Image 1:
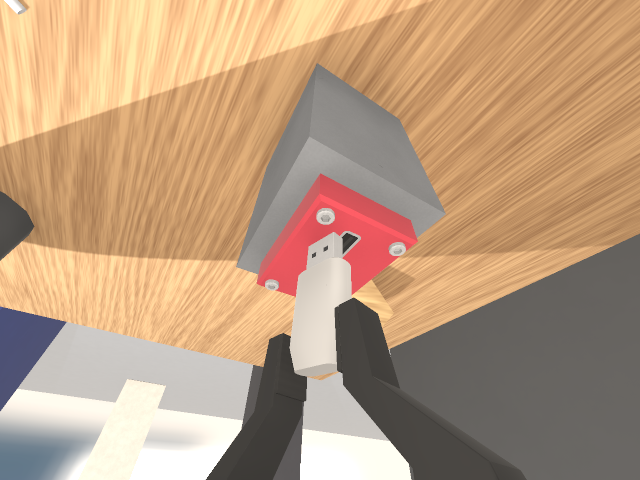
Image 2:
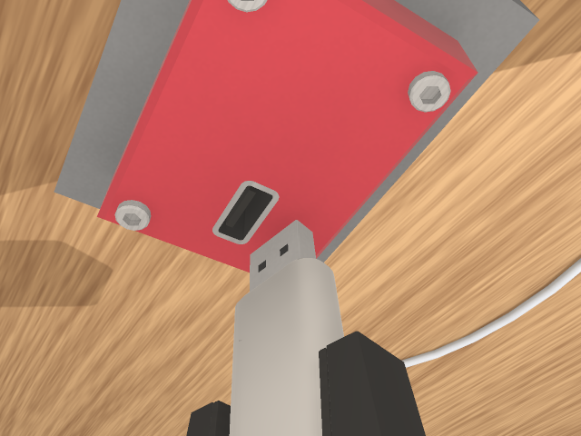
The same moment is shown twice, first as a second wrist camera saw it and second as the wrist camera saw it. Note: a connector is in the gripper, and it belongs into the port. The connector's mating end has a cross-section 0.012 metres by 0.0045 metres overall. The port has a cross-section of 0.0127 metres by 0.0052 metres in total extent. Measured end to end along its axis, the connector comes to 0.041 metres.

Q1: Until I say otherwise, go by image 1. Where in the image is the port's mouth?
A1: (342, 245)
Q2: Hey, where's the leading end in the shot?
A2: (325, 242)
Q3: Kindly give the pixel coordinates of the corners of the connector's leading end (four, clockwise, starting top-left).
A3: (308, 246), (333, 231), (342, 238), (317, 252)
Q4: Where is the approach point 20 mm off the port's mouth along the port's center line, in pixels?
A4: (345, 292)
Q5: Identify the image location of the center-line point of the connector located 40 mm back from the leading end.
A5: (319, 365)
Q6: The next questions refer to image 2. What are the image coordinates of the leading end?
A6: (280, 243)
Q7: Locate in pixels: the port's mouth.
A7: (244, 214)
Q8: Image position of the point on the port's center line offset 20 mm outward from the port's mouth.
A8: (238, 300)
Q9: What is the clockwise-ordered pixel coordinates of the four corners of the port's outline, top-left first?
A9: (247, 184), (274, 195), (242, 241), (216, 231)
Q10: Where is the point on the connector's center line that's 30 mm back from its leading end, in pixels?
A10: (288, 387)
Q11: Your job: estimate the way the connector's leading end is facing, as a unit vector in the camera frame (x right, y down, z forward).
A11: [-0.05, -0.62, 0.78]
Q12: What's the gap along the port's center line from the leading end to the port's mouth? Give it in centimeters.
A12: 0.29 cm
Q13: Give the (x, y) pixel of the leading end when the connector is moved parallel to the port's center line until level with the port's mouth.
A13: (280, 232)
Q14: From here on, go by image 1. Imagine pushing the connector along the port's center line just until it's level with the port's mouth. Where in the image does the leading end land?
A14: (325, 236)
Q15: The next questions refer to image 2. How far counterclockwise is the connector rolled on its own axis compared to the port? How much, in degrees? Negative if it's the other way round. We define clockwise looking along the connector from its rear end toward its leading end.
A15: -17
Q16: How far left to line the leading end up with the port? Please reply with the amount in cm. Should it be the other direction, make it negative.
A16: 0.67
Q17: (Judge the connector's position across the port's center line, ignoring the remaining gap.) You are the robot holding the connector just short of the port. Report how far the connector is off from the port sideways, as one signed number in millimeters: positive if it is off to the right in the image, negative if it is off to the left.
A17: +6.7 mm
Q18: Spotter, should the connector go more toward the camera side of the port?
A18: Yes
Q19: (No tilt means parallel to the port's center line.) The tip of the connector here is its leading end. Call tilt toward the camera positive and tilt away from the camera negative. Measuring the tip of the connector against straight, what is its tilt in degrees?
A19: -3°
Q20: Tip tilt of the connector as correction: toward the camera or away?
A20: As correction, the tip should be tilted 3° toward the camera.
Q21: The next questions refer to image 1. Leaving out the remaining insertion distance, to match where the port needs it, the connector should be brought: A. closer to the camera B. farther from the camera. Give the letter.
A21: B
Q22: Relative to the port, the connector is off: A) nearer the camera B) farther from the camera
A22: A
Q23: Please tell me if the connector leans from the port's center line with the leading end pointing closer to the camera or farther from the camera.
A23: Closer
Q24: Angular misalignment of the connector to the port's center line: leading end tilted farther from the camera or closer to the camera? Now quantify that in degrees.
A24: Closer, 3°
